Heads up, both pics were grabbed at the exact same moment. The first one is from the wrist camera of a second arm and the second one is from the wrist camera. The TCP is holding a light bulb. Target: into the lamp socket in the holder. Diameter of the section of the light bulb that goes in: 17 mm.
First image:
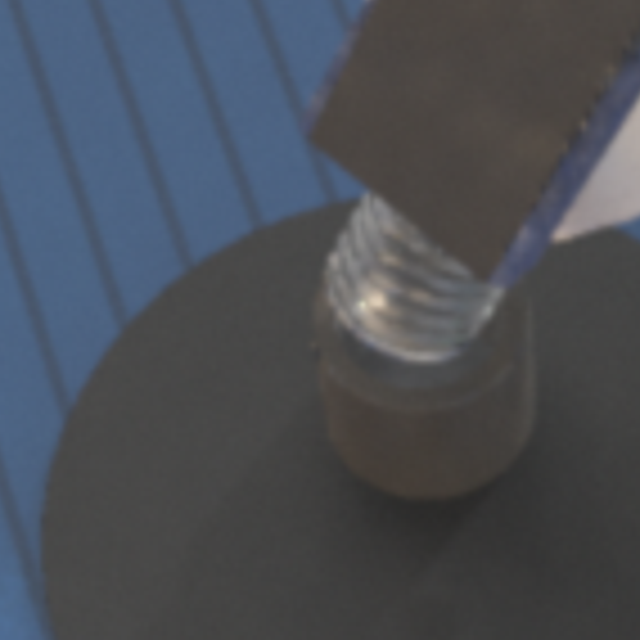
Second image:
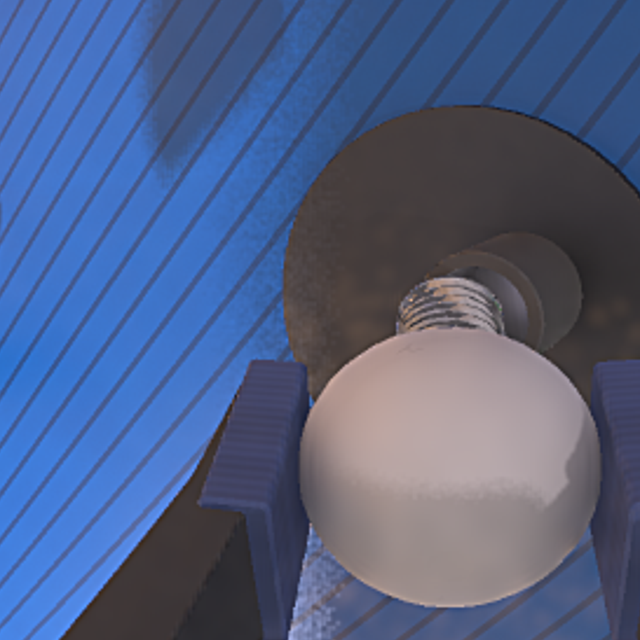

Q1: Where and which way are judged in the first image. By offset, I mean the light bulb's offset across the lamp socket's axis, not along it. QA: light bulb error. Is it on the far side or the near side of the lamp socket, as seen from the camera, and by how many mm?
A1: Near side, 1.5 mm
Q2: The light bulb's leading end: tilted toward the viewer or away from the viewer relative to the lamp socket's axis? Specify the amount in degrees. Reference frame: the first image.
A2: toward, 12°
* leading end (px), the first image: (398, 304)
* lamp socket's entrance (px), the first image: (420, 314)
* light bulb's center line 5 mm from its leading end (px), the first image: (417, 271)
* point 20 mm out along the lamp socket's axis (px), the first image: (409, 207)
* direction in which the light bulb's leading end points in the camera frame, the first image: [-0.40, 0.62, 0.68]
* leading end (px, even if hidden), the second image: (450, 318)
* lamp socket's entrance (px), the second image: (477, 317)
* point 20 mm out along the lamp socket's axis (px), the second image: (419, 349)
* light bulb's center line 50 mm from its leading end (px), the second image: (450, 526)
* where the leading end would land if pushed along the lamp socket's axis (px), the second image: (463, 311)
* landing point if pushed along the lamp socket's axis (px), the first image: (401, 329)
